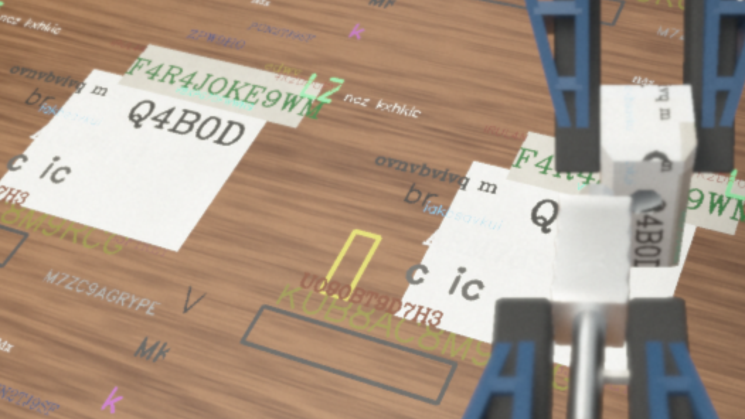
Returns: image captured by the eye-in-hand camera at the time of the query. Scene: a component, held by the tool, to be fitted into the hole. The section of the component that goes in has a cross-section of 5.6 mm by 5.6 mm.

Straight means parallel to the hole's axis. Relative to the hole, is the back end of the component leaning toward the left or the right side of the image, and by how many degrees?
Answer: Toward the left side, 3 degrees
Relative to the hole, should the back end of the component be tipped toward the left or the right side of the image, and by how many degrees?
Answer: Toward the right side, 3 degrees
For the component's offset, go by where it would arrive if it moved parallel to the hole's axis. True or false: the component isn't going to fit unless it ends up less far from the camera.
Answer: False
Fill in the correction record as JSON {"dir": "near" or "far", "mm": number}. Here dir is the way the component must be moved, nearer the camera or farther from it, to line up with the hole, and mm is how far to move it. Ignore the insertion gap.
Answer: {"dir": "far", "mm": 5.8}
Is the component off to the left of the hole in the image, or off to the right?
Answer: It's off to the left.
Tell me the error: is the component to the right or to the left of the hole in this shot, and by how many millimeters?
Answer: To the left, 8.0 millimeters
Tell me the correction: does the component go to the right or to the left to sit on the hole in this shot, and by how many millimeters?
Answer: To the right, 8.0 millimeters
